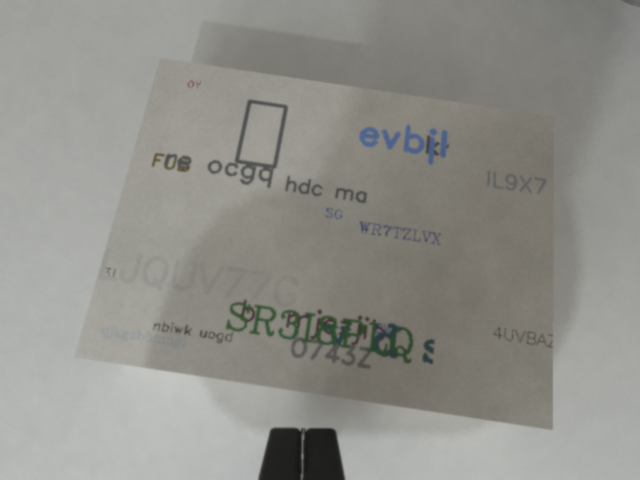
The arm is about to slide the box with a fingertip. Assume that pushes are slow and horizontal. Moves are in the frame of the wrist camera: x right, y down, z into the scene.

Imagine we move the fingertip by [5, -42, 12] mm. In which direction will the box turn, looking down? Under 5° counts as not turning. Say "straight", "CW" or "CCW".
straight

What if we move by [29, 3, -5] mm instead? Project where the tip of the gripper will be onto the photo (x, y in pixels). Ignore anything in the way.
[396, 470]

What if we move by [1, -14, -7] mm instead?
[306, 416]

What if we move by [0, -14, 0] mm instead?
[302, 408]
